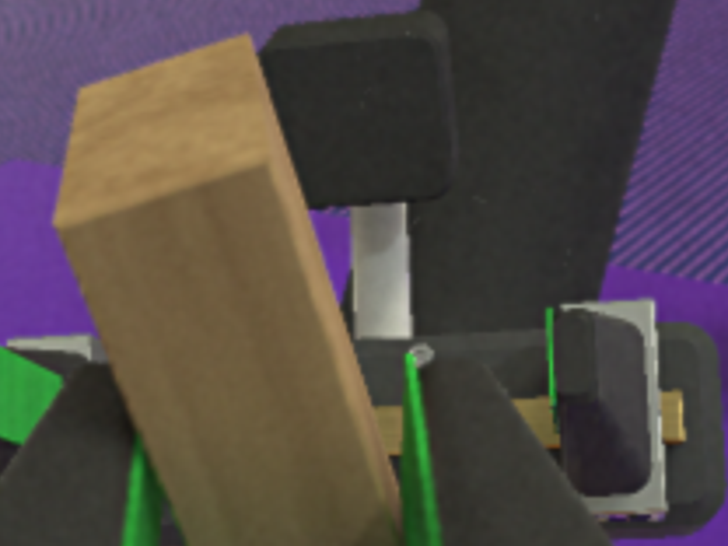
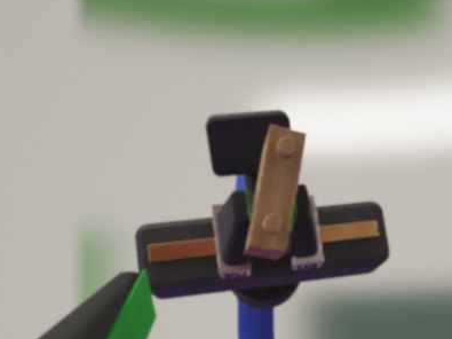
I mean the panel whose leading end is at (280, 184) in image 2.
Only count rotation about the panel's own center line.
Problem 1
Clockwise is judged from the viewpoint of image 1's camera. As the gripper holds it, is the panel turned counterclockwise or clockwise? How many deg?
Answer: Counterclockwise, 17°
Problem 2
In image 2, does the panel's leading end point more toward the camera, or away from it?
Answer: Toward
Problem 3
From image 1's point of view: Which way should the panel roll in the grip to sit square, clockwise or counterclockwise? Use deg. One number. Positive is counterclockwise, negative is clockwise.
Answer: -17
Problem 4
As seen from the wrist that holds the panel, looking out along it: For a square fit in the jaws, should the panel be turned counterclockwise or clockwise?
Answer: Clockwise
